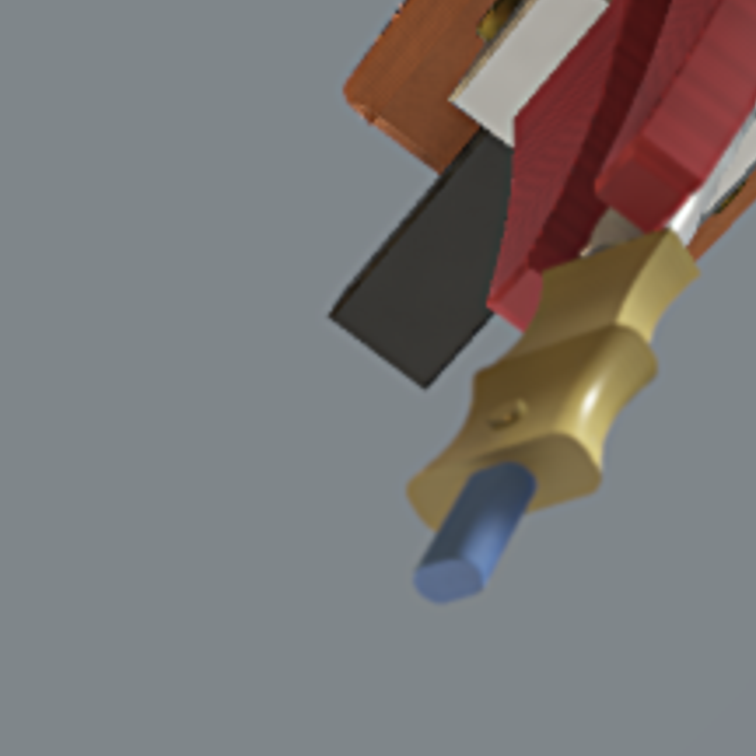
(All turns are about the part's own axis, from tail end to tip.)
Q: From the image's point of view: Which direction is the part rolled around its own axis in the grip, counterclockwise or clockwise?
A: clockwise
